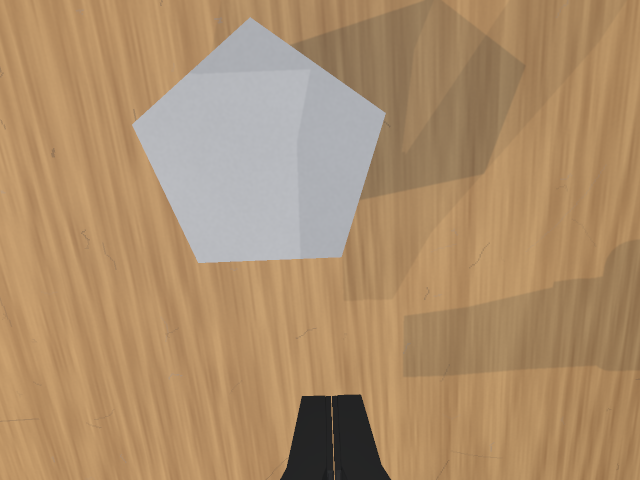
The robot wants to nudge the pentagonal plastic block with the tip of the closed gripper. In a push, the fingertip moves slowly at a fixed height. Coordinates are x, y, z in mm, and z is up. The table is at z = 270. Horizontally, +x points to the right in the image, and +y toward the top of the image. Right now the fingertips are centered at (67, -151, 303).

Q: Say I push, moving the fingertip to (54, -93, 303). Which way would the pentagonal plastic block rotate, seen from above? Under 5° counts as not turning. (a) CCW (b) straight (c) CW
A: b
